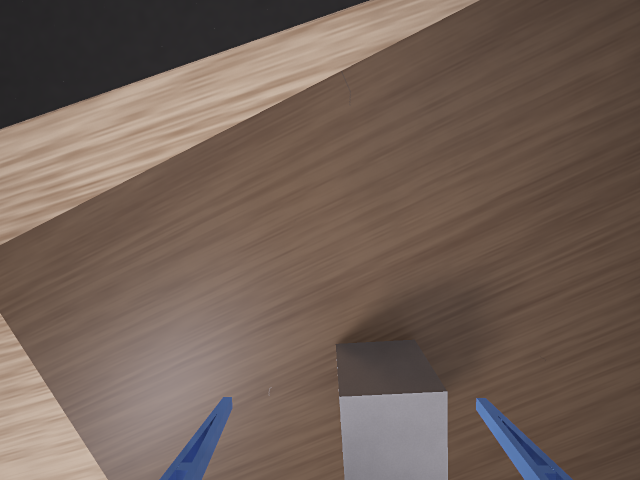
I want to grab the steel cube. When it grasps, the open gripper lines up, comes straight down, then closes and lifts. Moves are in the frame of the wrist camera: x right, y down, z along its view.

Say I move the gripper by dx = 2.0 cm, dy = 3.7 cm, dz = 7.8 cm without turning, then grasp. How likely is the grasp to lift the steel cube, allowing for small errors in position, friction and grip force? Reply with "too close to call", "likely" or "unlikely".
likely

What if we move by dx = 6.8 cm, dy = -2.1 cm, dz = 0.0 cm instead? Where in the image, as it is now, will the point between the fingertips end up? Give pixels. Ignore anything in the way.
[529, 348]

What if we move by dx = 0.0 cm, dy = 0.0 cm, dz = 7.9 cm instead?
[339, 336]

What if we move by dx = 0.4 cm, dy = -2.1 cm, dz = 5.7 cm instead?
[348, 311]
